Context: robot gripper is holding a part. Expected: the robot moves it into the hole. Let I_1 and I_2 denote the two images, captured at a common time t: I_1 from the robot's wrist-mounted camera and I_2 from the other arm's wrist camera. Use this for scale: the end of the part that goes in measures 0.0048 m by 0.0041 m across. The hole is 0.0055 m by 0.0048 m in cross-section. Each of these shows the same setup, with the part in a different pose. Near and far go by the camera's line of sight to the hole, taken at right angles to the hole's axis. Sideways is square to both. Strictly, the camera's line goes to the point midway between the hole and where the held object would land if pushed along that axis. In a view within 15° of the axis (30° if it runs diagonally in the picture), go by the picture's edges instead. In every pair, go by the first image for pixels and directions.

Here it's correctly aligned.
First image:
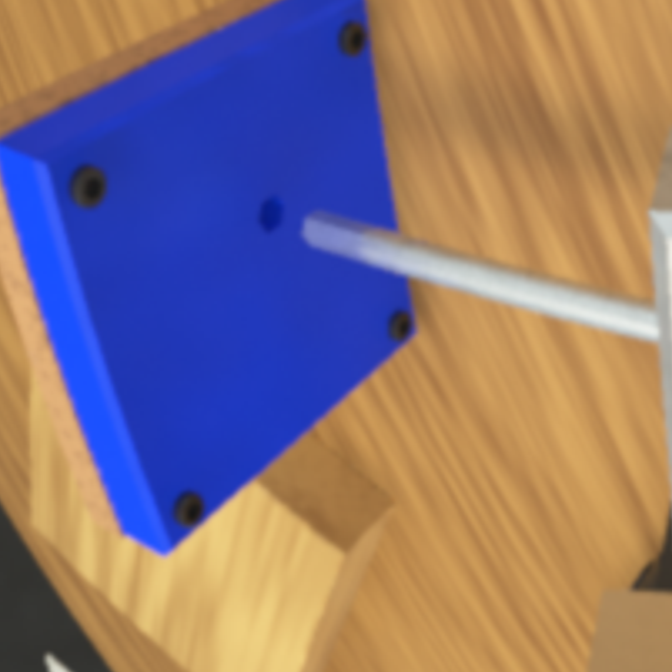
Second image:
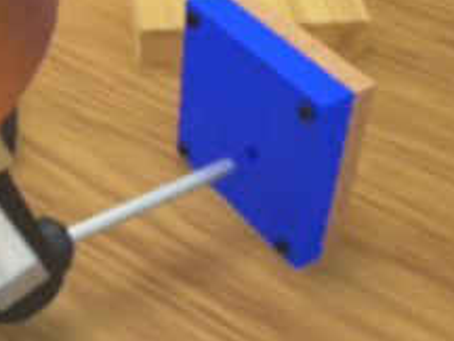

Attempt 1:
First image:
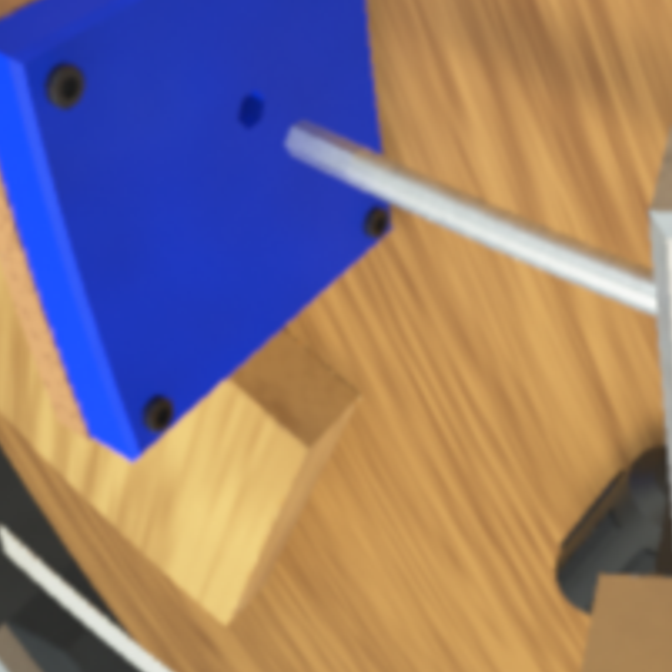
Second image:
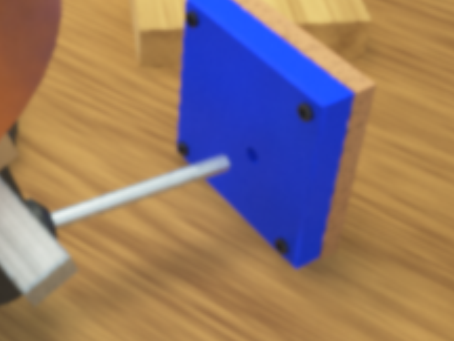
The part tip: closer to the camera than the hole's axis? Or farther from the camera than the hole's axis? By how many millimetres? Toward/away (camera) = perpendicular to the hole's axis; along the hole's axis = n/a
closer, 1.2 mm

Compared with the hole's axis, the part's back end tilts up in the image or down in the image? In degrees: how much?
down, 4°
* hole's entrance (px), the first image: (251, 109)
